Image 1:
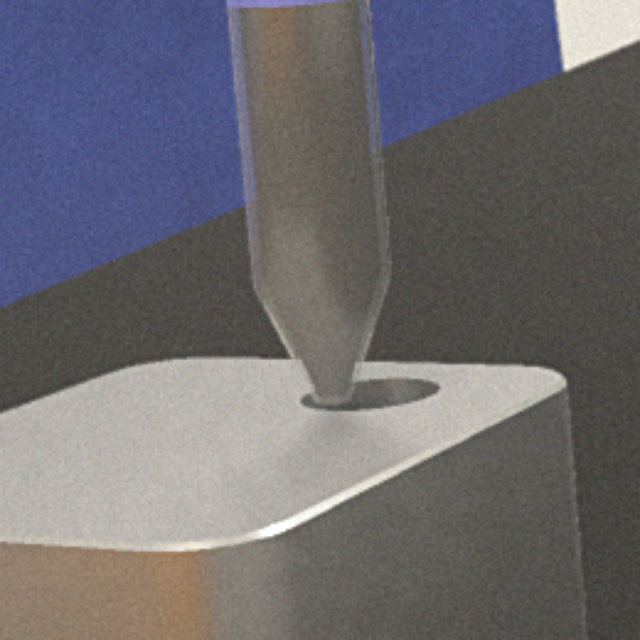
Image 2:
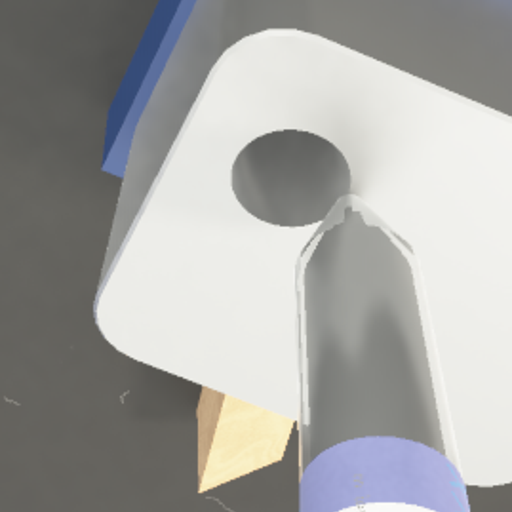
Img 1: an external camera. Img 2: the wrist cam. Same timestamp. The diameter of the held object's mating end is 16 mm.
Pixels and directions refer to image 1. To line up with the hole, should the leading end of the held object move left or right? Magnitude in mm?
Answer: 4.4 mm right

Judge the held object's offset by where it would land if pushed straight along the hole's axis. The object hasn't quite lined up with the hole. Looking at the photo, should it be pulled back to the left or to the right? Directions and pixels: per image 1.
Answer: It should be pulled back to the right.

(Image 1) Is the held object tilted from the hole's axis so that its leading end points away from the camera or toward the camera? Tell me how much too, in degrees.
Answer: 0 deg

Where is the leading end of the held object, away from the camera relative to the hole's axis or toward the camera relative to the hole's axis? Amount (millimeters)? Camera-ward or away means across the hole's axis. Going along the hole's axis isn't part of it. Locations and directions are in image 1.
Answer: 7.8 mm toward

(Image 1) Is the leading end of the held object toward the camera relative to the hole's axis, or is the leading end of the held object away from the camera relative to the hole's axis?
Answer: toward

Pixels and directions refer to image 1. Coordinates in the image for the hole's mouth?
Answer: (370, 394)

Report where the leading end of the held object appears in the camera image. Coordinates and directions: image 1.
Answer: (333, 400)

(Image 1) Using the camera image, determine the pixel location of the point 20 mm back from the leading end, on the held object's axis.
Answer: (318, 232)

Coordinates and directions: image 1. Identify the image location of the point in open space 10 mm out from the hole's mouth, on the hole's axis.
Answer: (362, 312)

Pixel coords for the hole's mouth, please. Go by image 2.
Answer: (290, 179)

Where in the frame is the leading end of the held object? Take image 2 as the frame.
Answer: (349, 205)

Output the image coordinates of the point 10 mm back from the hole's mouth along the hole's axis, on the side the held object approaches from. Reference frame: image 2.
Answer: (291, 224)

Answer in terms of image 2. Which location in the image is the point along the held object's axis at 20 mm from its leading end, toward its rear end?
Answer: (360, 304)

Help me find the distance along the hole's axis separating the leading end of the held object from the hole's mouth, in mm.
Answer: 1.4

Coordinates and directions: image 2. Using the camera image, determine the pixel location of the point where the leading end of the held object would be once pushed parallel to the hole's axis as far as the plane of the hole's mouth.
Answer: (349, 200)

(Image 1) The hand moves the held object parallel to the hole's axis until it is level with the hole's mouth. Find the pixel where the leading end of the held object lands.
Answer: (334, 412)
